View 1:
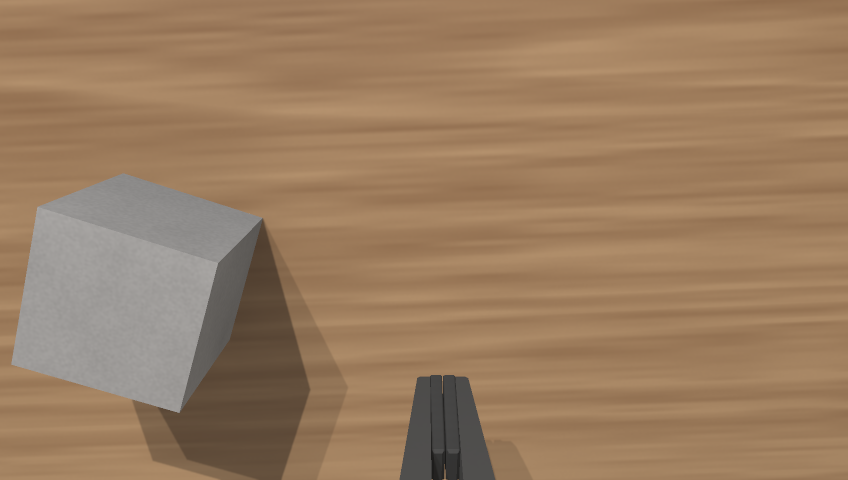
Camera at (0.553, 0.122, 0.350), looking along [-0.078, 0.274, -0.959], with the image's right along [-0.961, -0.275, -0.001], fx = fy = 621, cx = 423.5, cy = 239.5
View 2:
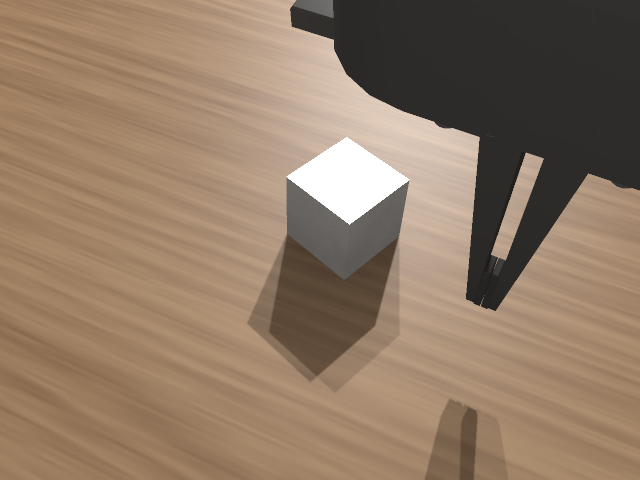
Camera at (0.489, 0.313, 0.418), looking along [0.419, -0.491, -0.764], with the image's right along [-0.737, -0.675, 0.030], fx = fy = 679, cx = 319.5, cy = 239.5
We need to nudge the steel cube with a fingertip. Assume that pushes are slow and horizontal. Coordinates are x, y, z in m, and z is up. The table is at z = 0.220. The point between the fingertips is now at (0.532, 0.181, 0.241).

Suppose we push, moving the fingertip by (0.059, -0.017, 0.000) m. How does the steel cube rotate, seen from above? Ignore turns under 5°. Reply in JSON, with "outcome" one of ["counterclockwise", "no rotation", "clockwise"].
{"outcome": "counterclockwise"}

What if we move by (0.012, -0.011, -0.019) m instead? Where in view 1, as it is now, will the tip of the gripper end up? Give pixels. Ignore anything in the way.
(404, 287)

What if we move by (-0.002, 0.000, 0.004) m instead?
(454, 402)
